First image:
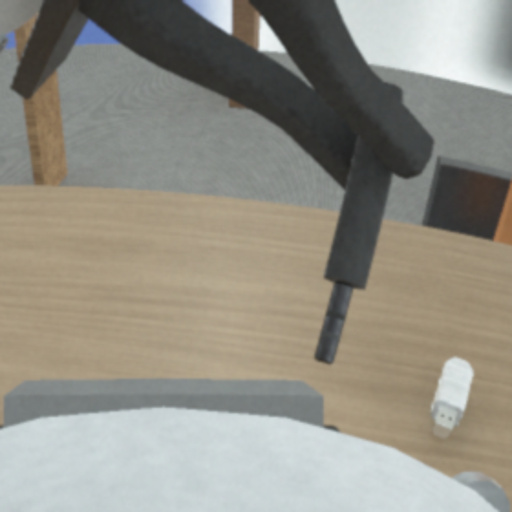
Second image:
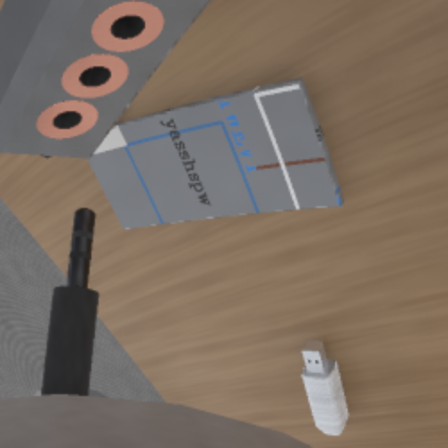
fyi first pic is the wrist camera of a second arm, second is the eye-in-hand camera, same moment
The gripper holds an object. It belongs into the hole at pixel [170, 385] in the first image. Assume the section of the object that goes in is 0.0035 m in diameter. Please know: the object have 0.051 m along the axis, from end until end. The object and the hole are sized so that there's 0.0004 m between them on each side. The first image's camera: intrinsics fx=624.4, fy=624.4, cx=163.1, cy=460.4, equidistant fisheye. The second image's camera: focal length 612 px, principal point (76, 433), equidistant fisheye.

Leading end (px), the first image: (322, 362)
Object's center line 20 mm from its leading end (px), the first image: (352, 249)
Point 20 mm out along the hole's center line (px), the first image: (169, 257)
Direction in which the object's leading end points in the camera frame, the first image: [-0.25, 0.95, 0.21]
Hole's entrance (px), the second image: (95, 76)
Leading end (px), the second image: (85, 210)
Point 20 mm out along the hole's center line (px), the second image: (131, 202)
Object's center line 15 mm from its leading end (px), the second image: (75, 297)
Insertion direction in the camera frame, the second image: [-0.20, -0.97, 0.14]
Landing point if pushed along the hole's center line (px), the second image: (79, 184)
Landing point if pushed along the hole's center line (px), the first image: (323, 394)

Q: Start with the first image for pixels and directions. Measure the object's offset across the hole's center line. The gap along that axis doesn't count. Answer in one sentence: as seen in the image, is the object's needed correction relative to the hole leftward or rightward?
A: Its needed correction is leftward.

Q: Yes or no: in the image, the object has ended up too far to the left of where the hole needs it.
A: No

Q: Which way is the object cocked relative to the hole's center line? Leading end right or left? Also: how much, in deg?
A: 16.3 degrees left

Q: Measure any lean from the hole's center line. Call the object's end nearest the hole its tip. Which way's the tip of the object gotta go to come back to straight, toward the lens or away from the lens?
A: Toward

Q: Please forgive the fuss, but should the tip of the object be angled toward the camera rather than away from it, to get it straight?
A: Yes

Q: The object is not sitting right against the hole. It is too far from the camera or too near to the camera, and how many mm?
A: Too far from the camera, by 12 mm.
